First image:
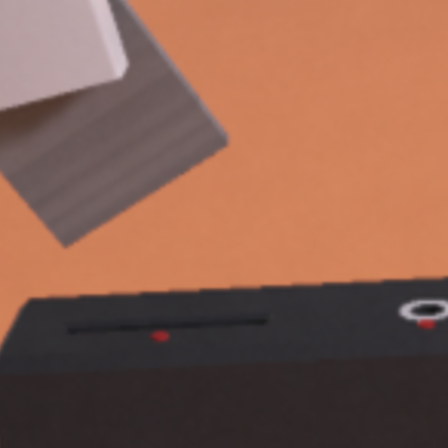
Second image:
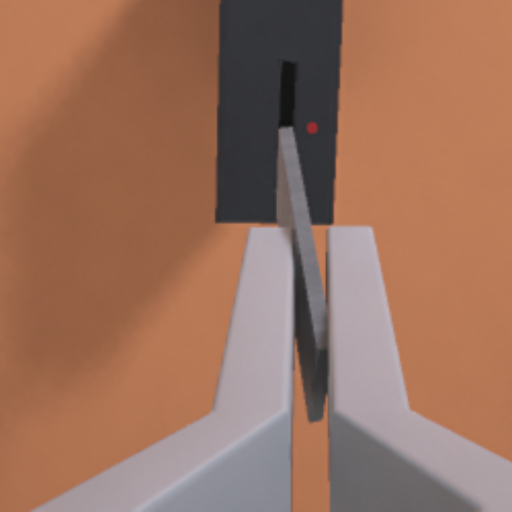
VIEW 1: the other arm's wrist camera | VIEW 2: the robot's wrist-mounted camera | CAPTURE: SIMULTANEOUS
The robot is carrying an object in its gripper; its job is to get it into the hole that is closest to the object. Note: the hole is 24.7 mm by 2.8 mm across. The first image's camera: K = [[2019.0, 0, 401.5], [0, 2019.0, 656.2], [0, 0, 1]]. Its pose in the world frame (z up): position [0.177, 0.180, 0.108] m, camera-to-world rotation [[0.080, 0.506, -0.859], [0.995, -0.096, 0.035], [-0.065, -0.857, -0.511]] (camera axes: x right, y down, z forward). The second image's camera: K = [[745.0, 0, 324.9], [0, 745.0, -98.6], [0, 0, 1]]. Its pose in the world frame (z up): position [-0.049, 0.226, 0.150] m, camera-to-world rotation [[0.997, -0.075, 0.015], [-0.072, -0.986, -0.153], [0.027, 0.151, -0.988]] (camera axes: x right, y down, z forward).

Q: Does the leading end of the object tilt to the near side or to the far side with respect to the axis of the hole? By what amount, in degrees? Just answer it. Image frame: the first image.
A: 7° to the far side

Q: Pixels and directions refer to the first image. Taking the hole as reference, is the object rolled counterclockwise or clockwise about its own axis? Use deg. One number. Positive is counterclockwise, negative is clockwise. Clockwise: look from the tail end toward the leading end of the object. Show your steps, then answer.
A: Across its leading end, its midline runs from [65, 245] to [230, 141]
Matched to the hole, that would run from [66, 243] to [230, 143]
So it's rolled about 2° counterclockwise
=> 2

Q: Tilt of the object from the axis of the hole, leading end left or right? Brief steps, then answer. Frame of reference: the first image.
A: Leading end at [146, 194]
10 mm back along its center line: [93, 128]
If it were straight, that would be at [135, 109]
The difference has a component of 43.6 px left
At about 8.75 px/mm, that's 43.6 / 8.75 = 5.0 mm
Its tail end leans asin(5.0 / 10) = 30° that way, so its leading end points right
=> right
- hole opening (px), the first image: [165, 323]
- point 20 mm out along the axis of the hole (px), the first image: [143, 161]
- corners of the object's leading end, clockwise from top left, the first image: [66, 240], [230, 137], [230, 145], [65, 249]
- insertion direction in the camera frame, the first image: [0.06, 0.86, 0.51]
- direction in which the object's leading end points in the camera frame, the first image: [0.53, 0.62, 0.57]
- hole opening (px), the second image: [286, 126]
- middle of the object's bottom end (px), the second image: [283, 171]
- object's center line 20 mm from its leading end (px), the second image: [304, 295]
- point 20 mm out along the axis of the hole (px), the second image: [283, 183]
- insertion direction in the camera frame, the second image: [-0.03, -0.15, 0.99]
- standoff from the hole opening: 16.2 mm
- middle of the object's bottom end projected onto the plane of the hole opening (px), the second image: [286, 127]
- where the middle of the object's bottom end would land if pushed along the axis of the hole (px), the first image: [163, 323]
